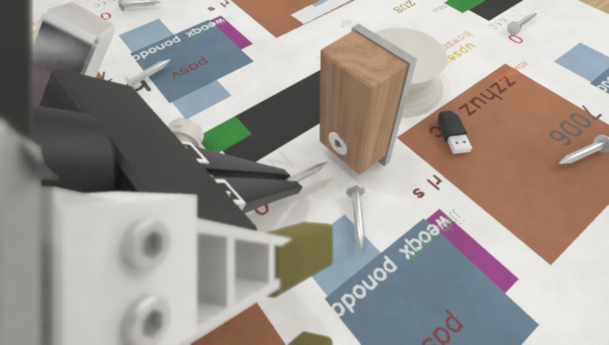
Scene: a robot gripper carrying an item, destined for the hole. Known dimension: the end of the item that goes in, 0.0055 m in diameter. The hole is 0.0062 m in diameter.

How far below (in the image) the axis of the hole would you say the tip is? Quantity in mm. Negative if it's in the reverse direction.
5.6
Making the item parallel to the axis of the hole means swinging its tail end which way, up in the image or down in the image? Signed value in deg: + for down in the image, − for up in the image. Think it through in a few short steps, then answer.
Tip at (327, 162)
20 mm back along its center line: (300, 176)
If it were straight, that would be at (303, 179)
The difference has a component of 4.8 px up in the image
At about 1.62 px/mm, that's 4.8 / 1.62 = 3.0 mm
Its tail end leans asin(3.0 / 20) = 9° that way, so its tip points down in the image
So: 9
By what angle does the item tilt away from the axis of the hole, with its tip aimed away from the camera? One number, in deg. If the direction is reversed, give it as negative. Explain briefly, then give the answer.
If it were straight, the item would be seen about 65° from end-on
It's seen about 73° from end-on
Its tail end leans 73 - 65 = 8° away from the camera, so its tip points toward the camera
So: -8
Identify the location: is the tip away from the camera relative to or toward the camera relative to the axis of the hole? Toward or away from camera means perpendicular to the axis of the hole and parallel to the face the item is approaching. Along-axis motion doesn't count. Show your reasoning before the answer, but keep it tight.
Tip at (327, 162), hole at (337, 143)
Gap along the axis ≈ 8.1 mm
Pushed straight in, it lands at (336, 155)
Its miss has a component of 7.2 px away from the camera
Scale that way ≈ 0.72 px/mm
Offset = 7.2 / 0.72 = 10.0 mm
So: away
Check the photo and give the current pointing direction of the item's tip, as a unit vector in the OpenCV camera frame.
[0.86, -0.45, 0.24]
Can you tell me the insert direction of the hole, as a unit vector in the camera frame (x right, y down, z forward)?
[0.75, -0.55, 0.37]
